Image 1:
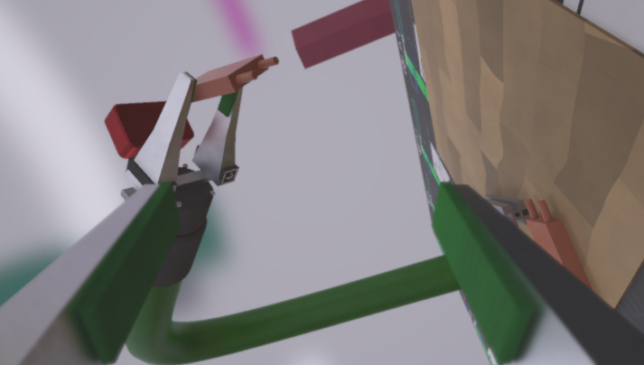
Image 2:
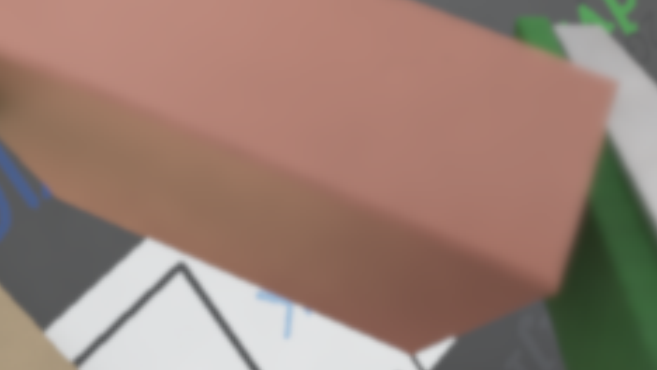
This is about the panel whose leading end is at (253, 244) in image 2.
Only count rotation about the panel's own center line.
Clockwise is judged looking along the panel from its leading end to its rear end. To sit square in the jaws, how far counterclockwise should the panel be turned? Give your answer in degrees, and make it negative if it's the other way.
-23.4
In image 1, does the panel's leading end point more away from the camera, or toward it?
toward
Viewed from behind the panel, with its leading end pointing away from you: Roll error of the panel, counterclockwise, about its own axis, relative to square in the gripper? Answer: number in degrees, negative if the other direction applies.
-23.4
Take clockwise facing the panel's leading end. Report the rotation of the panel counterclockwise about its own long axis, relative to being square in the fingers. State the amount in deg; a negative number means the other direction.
23.4
